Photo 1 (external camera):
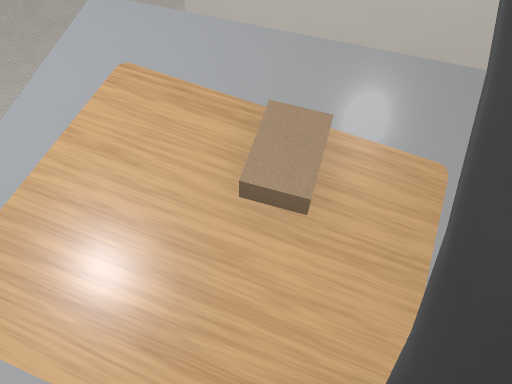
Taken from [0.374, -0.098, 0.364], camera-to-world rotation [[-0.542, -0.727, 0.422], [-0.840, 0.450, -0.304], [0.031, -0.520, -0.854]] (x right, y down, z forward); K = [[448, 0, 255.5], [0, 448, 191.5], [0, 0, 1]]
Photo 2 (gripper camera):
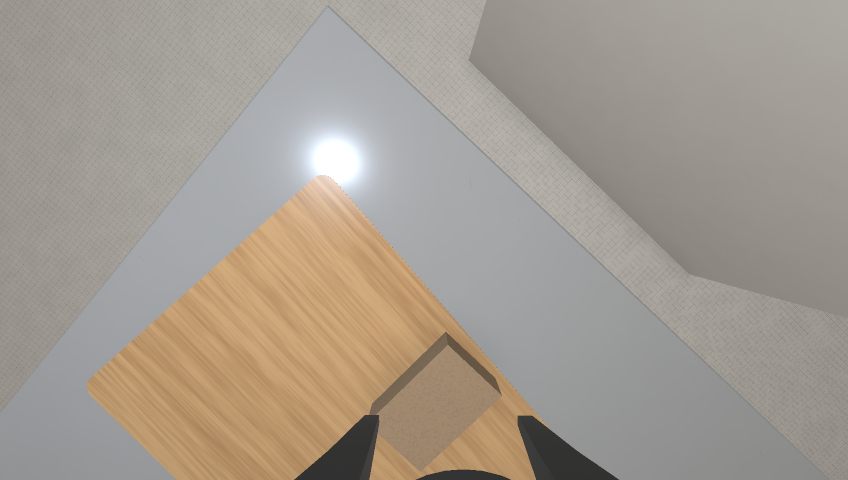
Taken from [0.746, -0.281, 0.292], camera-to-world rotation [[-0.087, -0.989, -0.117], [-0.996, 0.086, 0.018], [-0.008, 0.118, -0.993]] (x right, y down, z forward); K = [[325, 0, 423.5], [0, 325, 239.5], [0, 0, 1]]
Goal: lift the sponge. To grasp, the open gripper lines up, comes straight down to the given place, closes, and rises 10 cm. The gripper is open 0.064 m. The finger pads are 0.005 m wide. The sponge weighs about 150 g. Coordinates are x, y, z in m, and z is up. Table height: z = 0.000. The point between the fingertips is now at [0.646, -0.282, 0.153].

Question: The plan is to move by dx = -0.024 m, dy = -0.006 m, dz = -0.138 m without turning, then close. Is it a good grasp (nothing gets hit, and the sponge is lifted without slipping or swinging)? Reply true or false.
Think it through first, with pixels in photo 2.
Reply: Open fingertips: [411, 340] and [483, 340]
Their height above the table: 0.015 m
Way in: clear.
The fingers overlap it by 0.014 m from their tips.
They meet a corner or a slope.
That's too steep for friction to hold.
Answer: false

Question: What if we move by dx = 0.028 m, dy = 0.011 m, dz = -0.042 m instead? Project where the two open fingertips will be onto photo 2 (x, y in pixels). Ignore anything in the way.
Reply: [365, 327] and [475, 328]

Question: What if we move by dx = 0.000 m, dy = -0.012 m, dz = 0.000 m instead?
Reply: [404, 417] and [542, 417]
